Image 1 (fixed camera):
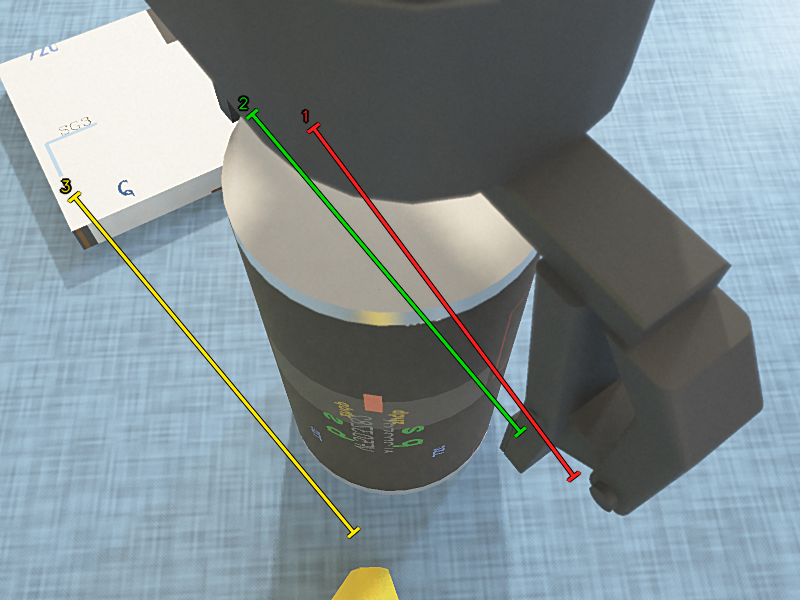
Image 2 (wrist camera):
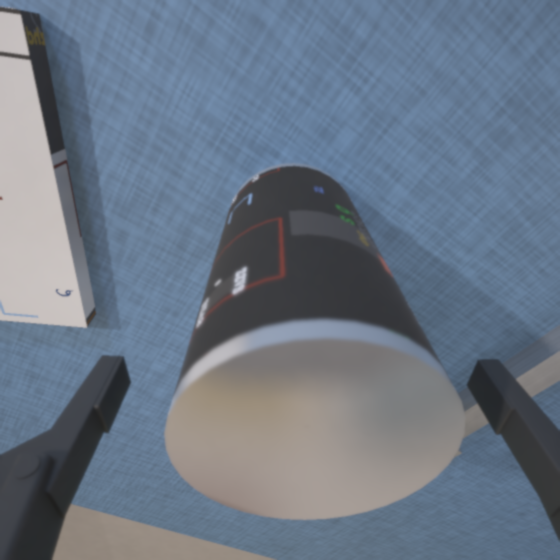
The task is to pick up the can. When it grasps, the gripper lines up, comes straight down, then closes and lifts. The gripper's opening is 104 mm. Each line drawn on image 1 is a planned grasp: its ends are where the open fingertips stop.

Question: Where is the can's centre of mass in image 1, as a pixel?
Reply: [392, 310]

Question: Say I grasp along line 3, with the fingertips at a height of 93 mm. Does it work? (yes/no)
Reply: no
